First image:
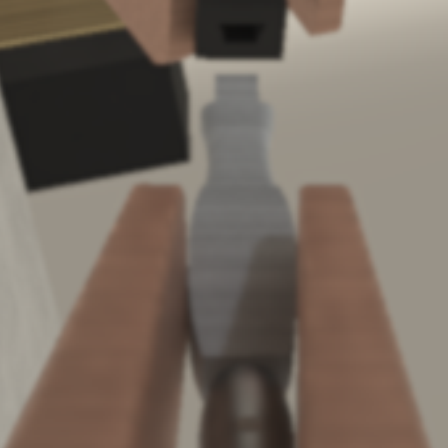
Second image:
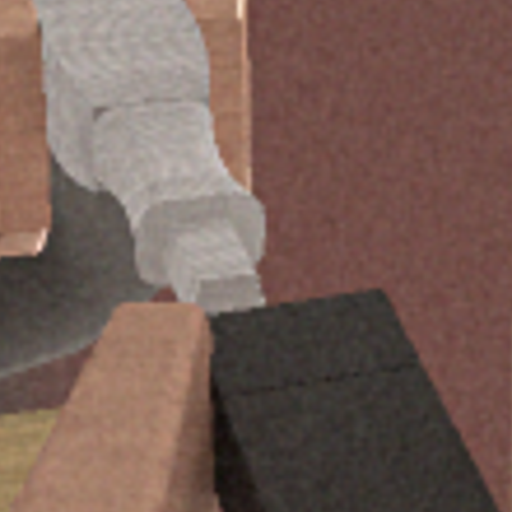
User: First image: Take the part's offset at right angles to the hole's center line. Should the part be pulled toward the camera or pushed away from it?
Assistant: pushed
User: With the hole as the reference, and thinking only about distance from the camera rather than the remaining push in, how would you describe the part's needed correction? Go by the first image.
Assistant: Further from the camera
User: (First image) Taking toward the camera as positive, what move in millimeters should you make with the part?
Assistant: -1.3 mm
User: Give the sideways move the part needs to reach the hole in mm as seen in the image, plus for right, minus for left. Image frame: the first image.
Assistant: +1.0 mm
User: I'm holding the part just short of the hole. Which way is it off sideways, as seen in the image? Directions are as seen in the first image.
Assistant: Left.
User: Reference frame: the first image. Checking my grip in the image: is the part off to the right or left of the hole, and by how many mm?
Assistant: Left, 1.0 mm
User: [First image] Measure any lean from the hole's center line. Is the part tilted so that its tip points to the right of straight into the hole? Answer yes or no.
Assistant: yes
